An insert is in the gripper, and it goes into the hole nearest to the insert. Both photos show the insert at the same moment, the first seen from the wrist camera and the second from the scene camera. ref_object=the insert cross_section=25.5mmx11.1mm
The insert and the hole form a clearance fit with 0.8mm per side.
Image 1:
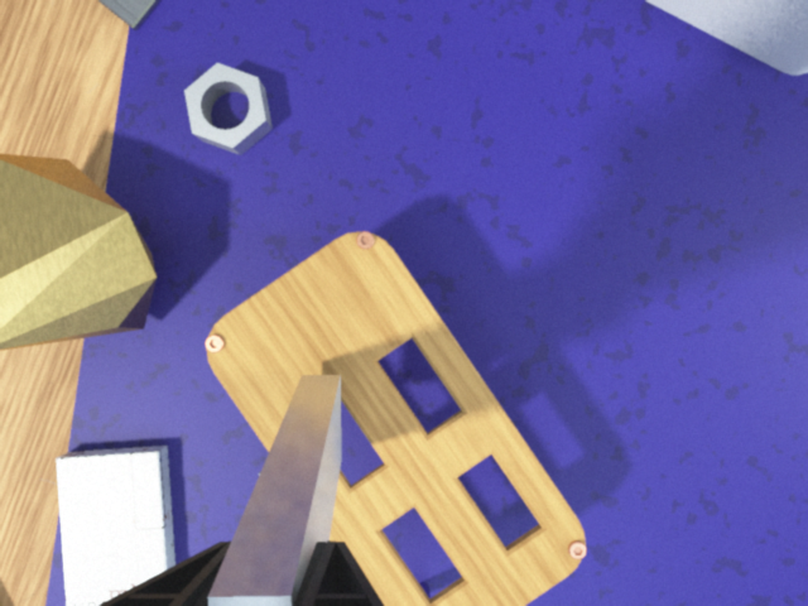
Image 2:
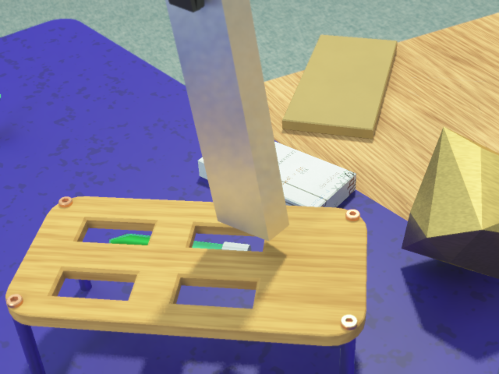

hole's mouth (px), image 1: [342, 440]
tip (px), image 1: [321, 417]
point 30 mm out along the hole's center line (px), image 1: [333, 463]
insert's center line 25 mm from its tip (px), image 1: [313, 449]
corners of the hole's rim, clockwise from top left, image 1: [298, 415], [334, 391], [385, 465], [350, 489]
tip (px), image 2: [252, 223]
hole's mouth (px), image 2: [227, 236]
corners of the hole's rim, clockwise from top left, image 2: [194, 223], [266, 227], [262, 249], [188, 245]
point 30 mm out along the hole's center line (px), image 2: [222, 170]
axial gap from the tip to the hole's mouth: 7.2 mm
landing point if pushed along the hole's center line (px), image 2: [253, 238]
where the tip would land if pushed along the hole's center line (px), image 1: [324, 413]
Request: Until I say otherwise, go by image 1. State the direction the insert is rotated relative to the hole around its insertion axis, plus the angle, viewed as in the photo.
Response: clockwise, 34°
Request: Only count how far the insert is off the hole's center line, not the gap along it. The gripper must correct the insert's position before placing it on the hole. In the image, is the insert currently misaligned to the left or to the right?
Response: To the left
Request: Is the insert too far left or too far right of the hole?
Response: left
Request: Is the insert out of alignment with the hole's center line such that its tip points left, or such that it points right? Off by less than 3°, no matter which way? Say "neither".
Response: neither
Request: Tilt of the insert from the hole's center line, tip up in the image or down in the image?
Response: up
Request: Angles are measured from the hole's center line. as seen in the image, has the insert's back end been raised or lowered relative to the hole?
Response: it's been lowered.
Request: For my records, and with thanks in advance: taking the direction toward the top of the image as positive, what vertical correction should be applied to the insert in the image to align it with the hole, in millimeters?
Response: -8.1 mm
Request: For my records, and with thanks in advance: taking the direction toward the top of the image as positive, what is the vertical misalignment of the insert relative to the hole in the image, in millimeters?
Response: +8.1 mm
